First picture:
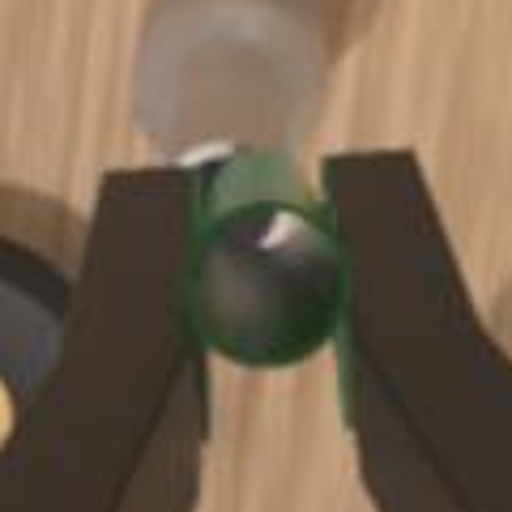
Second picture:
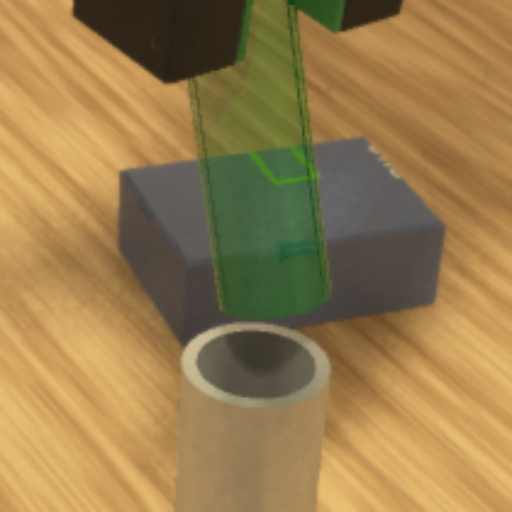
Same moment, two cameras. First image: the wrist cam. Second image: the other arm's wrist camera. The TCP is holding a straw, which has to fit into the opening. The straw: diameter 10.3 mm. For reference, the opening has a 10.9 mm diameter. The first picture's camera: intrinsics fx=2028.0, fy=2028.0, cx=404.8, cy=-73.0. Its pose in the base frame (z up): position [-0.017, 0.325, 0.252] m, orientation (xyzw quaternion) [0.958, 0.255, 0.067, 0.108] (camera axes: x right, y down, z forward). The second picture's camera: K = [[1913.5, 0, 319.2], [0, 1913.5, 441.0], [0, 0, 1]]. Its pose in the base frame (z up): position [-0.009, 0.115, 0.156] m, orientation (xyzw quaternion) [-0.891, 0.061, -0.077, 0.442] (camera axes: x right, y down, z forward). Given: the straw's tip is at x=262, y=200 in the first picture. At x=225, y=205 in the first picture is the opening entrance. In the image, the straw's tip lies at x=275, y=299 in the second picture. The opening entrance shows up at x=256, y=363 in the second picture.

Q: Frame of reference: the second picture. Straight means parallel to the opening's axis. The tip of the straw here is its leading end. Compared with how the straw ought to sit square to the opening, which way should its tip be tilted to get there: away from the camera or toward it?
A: Away from the camera
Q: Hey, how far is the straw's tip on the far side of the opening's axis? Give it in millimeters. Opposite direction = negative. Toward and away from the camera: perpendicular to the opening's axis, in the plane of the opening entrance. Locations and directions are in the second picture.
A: 4.1
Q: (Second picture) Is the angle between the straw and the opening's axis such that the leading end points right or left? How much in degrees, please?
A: 12° right
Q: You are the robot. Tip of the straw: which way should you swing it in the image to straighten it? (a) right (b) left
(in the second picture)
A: b
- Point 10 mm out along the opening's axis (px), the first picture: x=224, y=244
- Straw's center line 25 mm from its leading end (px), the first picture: x=263, y=219
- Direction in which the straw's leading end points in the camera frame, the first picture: [-0.07, 0.07, 0.99]
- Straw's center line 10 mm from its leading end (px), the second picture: x=261, y=194
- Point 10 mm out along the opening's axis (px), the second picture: x=263, y=270
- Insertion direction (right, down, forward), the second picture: [-0.08, 0.80, 0.60]
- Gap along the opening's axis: 4.4 mm
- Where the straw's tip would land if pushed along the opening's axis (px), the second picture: x=272, y=339
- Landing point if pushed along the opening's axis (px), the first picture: x=261, y=184
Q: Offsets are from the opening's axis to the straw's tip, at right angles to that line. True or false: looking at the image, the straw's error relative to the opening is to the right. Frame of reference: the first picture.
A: True
